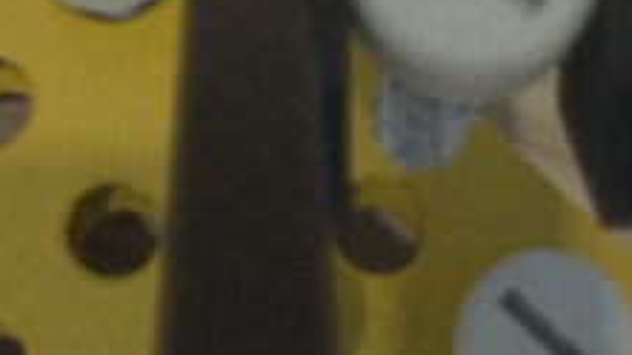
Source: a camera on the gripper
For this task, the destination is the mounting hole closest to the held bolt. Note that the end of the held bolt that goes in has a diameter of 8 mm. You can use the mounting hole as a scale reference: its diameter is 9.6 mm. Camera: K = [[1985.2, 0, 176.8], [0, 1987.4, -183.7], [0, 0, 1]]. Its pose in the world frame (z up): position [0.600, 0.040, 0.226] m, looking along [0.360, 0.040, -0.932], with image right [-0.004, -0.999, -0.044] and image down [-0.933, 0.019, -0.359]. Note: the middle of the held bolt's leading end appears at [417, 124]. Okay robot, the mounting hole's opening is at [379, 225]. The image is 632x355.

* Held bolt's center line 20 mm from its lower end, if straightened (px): [436, 66]
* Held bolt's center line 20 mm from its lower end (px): [436, 66]
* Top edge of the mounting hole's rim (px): [377, 176]
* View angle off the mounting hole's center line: 10°
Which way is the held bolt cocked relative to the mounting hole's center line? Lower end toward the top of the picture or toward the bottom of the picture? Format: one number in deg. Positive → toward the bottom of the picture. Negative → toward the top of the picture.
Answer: 0
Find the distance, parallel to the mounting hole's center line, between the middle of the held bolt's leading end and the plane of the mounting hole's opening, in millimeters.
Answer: Unclear from nearly end-on: roughly 30 to 51 mm. A look from the side would settle it.
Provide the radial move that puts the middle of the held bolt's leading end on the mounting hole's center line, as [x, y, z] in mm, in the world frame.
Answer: [-2.7, 1.6, 0.0]
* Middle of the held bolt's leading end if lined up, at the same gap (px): [400, 157]
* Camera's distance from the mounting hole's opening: 20.0 cm
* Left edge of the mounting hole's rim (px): [330, 225]
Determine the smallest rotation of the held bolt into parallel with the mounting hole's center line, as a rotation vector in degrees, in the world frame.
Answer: [0, 0, 0]
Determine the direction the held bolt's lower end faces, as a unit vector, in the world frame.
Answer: [0.00, 0.00, -1.00]
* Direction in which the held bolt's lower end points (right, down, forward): [0.04, 0.36, 0.93]
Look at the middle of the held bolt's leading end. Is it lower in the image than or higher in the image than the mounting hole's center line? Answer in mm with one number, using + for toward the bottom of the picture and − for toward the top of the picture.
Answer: -2.7
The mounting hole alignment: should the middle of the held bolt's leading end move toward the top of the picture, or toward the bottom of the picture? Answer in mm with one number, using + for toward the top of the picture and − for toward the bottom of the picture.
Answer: -2.7
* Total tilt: 0°
